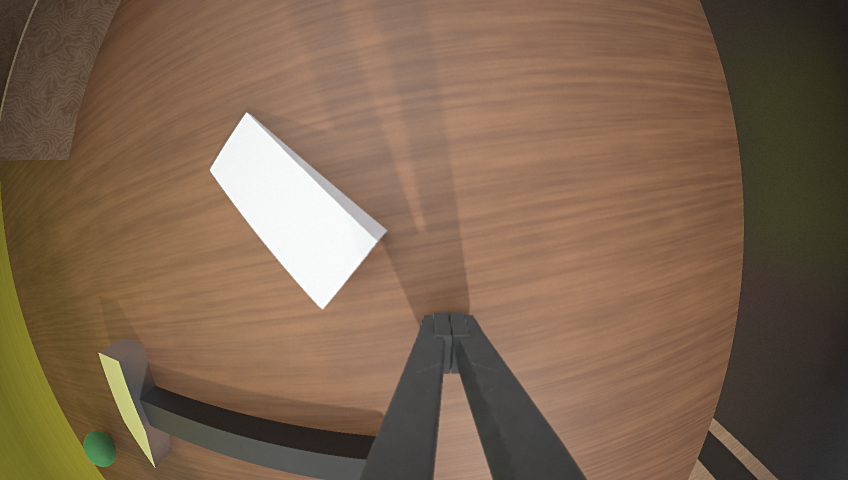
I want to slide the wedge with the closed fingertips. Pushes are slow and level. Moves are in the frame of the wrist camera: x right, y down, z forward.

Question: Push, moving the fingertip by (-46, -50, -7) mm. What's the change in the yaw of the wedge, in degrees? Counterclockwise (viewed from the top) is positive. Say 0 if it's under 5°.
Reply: 9

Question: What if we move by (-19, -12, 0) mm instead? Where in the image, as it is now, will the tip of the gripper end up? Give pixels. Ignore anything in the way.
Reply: (407, 304)
